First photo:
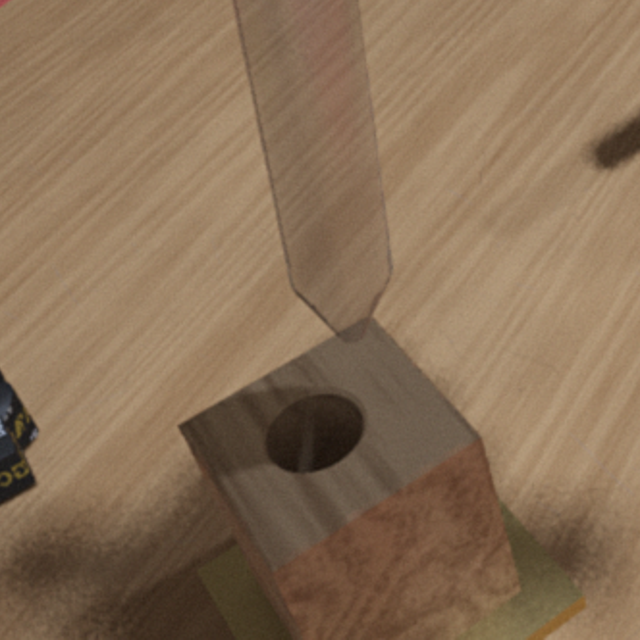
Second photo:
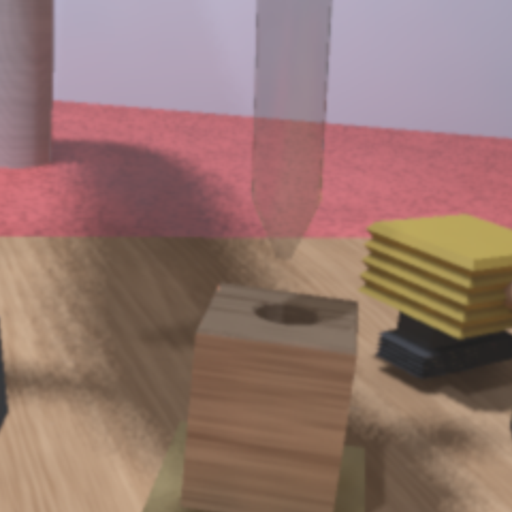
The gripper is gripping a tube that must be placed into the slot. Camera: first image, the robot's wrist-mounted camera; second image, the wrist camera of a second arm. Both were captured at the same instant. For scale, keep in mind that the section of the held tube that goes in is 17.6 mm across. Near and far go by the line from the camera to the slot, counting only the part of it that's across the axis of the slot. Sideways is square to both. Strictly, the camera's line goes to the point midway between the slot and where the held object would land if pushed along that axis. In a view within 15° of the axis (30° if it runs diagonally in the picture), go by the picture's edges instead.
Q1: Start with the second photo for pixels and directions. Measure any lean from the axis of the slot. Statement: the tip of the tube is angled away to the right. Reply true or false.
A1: true

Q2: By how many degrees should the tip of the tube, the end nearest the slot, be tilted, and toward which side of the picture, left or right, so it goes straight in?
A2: 4° to the left

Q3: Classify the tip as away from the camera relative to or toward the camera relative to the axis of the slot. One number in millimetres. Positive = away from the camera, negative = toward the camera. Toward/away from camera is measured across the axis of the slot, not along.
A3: -12

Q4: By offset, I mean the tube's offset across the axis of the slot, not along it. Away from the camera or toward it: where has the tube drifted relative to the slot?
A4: Toward it

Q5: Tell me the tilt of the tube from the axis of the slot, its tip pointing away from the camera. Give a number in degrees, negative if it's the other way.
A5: 5

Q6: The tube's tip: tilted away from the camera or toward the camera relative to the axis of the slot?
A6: Away

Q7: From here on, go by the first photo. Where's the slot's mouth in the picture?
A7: [313, 429]

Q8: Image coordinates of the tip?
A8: [351, 334]

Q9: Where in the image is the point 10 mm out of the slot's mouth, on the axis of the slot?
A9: [299, 394]

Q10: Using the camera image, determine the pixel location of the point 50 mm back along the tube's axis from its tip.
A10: [314, 112]

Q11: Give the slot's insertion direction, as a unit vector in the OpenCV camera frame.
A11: [0.12, 0.76, 0.64]

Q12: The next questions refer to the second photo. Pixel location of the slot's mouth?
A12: [288, 312]

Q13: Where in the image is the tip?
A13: [283, 256]

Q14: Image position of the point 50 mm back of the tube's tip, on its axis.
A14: [291, 62]

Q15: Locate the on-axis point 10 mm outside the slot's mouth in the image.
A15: [292, 278]

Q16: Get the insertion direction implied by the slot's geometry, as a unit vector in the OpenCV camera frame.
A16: [-0.11, 0.93, 0.34]

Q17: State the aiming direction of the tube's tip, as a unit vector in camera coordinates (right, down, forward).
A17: [-0.03, 0.91, 0.42]

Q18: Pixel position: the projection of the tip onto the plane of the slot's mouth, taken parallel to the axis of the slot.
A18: [275, 325]

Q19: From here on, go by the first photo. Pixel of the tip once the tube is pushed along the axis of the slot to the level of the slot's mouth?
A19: [375, 403]
